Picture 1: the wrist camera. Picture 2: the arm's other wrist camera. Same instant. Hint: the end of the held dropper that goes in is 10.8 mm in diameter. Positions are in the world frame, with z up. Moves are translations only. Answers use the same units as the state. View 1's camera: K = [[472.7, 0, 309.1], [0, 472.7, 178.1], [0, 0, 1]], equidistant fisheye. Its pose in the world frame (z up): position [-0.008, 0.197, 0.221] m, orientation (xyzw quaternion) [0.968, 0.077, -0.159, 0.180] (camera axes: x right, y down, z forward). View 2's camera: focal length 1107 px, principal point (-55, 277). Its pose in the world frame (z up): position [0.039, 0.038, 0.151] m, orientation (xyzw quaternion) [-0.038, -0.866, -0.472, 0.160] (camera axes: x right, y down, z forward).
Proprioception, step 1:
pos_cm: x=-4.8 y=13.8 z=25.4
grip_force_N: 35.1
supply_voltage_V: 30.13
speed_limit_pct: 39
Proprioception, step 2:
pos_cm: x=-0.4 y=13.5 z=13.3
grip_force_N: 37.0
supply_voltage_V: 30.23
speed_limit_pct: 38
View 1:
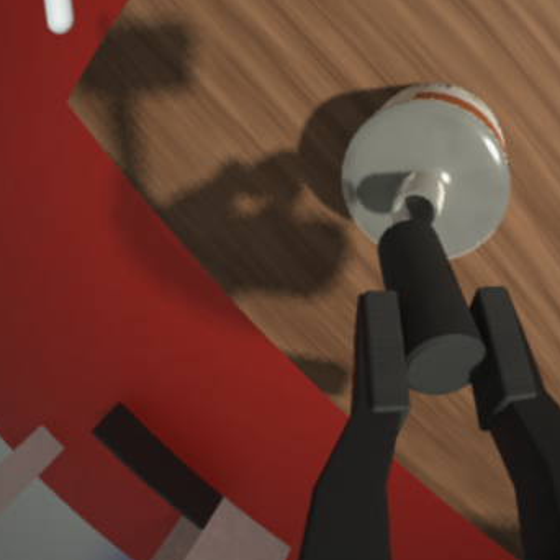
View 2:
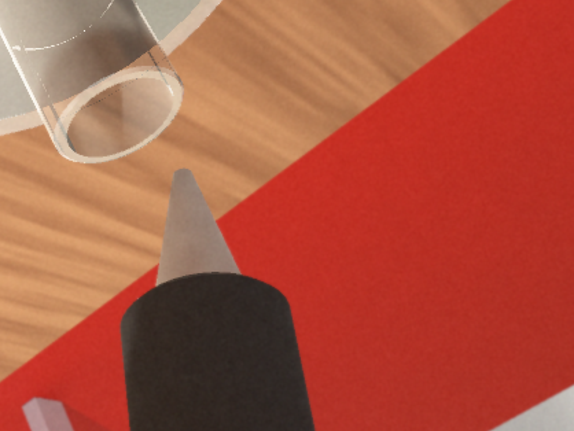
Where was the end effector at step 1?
x=-4.8 y=13.8 z=25.4
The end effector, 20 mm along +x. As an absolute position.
x=1.6 y=13.5 z=13.3
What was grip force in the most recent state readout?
37.0 N
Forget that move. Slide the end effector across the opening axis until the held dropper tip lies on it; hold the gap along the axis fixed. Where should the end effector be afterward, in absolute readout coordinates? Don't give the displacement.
x=0.1 y=13.3 z=13.3
